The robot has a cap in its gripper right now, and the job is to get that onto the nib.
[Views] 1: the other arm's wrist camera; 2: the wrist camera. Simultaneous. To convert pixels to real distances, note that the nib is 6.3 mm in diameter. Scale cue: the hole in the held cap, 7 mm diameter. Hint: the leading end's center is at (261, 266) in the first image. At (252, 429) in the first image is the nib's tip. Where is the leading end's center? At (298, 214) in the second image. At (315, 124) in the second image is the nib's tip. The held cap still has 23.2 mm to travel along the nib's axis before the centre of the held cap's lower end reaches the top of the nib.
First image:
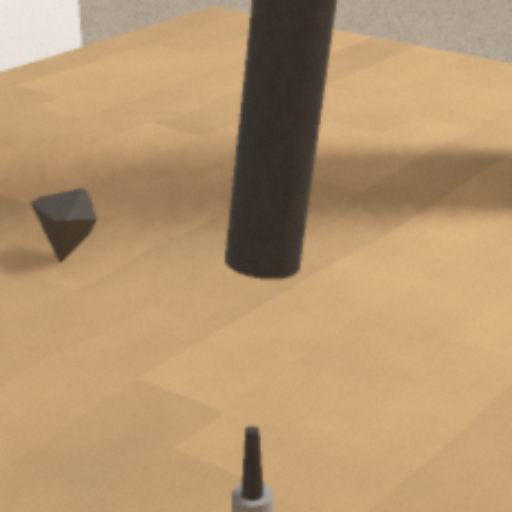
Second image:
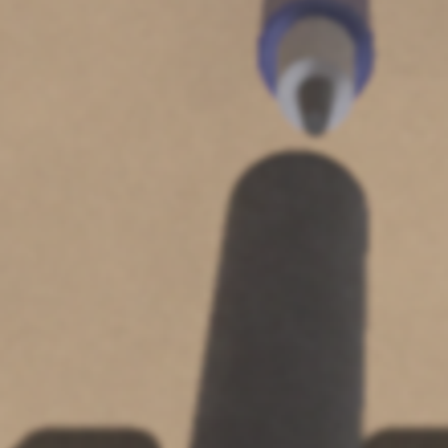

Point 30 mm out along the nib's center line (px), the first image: (251, 211)
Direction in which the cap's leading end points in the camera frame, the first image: [-0.13, 0.86, 0.49]
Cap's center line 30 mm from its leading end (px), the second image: (278, 426)
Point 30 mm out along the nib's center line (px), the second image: (314, 230)
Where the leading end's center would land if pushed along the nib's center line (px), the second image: (300, 134)
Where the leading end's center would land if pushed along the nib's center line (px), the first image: (261, 430)
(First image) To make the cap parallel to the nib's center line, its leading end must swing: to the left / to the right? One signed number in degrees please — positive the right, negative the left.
6.6
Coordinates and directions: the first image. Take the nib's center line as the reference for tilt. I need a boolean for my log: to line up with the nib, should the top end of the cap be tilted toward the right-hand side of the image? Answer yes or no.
no
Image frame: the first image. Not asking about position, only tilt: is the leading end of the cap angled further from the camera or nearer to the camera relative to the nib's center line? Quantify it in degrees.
Nearer, 4.3°
